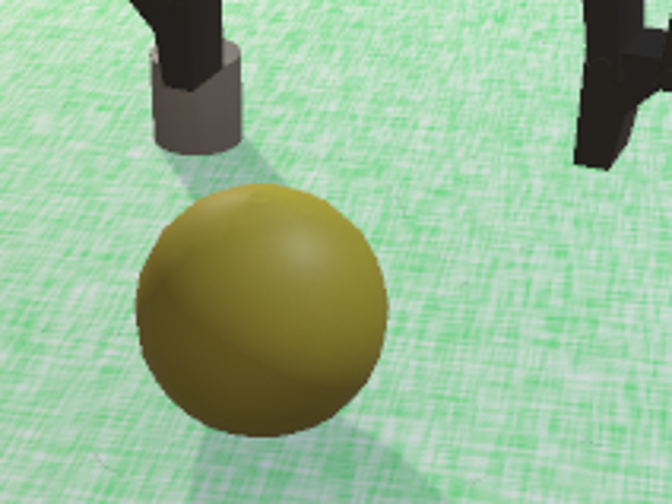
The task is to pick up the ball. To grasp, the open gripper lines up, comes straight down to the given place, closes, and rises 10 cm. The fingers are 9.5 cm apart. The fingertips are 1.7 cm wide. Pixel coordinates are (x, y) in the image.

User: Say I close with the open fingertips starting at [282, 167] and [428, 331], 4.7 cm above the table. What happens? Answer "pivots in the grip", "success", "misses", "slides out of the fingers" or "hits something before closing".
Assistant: slides out of the fingers
